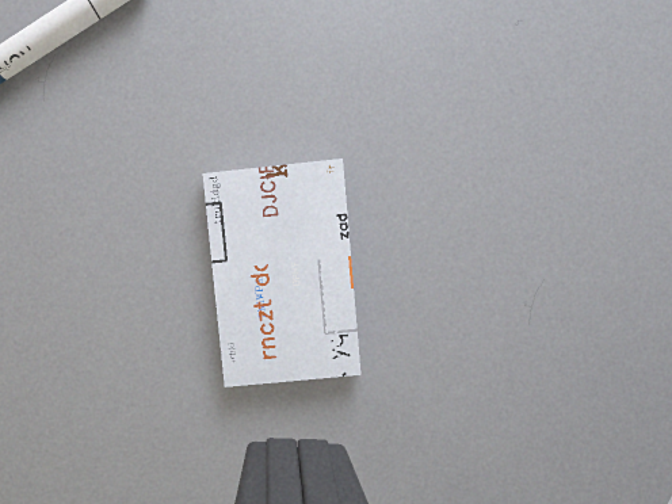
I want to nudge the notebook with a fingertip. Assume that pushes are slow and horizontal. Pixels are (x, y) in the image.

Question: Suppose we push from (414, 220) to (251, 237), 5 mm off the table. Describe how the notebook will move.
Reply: It slides, and turns counterclockwise by about 40° (seen from above).
